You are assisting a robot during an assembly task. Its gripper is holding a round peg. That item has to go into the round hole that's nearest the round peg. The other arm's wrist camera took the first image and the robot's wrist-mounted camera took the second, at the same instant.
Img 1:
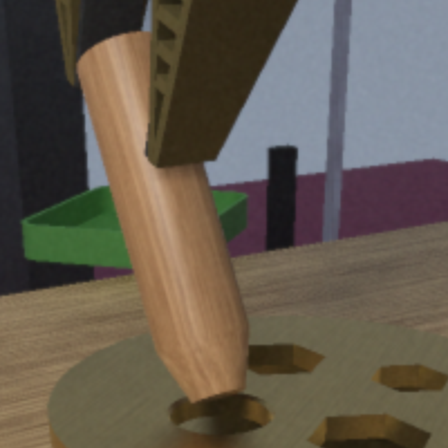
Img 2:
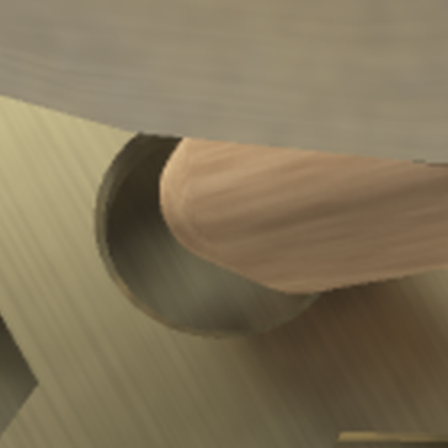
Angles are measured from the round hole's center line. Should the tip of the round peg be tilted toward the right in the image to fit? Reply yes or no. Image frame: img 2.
yes

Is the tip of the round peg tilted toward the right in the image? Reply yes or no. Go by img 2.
no

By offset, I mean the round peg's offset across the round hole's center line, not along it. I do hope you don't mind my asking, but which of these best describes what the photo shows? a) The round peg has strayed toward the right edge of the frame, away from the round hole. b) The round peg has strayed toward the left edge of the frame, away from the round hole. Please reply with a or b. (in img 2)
b

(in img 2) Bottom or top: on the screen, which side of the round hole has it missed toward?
top

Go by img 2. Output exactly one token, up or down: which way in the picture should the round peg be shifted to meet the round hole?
down

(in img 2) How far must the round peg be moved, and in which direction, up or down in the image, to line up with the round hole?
1 mm down

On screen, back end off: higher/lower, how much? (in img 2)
Lower, 2°
